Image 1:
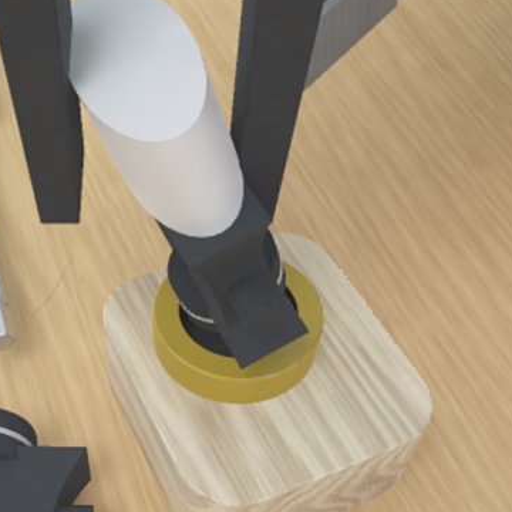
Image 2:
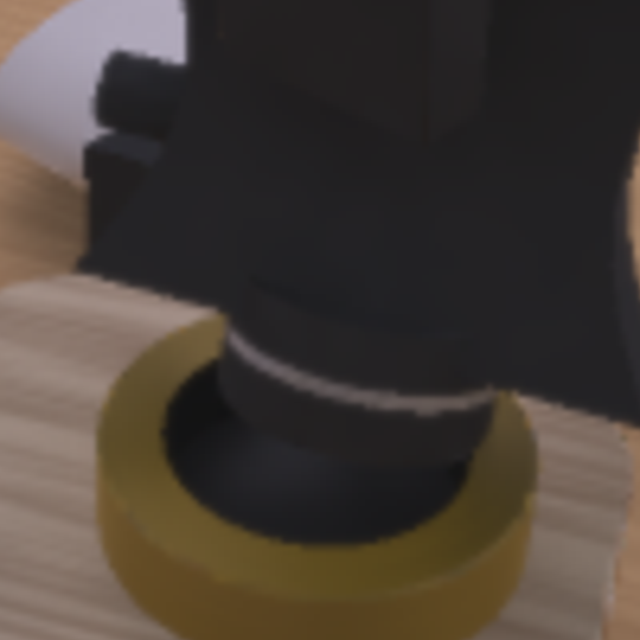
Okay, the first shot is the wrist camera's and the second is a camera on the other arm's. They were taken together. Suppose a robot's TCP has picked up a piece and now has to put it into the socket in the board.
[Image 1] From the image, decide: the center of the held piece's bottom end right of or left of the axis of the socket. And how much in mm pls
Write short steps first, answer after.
Lower end at (234, 289), socket at (238, 310)
Gap along the axis ≈ 3.5 mm
Pushed straight in, it lands at (232, 301)
Its miss has a component of 6.5 px left
Scale that way ≈ 5.05 px/mm
Offset = 6.5 / 5.05 = 1.3 mm
So: Left, 1.3 mm

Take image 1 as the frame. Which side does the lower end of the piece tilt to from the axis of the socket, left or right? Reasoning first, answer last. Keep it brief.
Lower end at (234, 289)
50 mm back along its center line: (147, 98)
If it were straight, that would be at (261, 59)
The difference has a component of 107.1 px left
At about 6.88 px/mm, that's 107.1 / 6.88 = 15.6 mm
Its back end leans asin(15.6 / 50) = 18° that way, so its lower end points right
So: Right

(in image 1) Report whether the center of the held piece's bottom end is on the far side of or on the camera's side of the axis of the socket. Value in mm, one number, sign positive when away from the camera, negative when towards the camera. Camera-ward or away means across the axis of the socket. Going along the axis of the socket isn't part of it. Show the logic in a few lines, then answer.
Image 1: lower end at (234, 289), socket at (238, 310)
Image 2: lower end at (350, 408), socket at (316, 436)
Let g be the gap along the axis, d the offset away from image 1's camera, and s the offset to the right in image 1
s ≈ -1.3 mm
In image 1 it looks 3.9 mm out along the axis: 0.64 g + 0.76 d = 3.9
In image 2 it looks 2.3 mm out along the axis: 0.75 g - 0.47 d - 0.48 s = 2.3
Solving: g = 3.6 mm, d = 2.1 mm
So: 2.1

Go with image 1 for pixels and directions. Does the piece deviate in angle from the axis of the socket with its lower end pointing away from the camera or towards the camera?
Away

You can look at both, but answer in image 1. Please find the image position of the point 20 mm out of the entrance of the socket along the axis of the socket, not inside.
(247, 237)

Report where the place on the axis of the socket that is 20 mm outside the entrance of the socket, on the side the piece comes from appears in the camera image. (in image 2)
(331, 225)

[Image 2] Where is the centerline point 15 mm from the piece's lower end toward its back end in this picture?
(388, 222)

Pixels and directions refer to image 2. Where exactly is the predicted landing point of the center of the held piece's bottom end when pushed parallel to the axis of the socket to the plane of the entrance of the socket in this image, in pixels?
(347, 443)

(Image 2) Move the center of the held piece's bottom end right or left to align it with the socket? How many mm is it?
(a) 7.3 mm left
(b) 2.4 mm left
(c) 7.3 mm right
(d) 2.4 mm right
b

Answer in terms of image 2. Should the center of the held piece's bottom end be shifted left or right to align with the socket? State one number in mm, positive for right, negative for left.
-2.4

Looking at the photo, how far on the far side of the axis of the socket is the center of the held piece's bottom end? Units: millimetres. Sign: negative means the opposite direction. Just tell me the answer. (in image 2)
-0.5
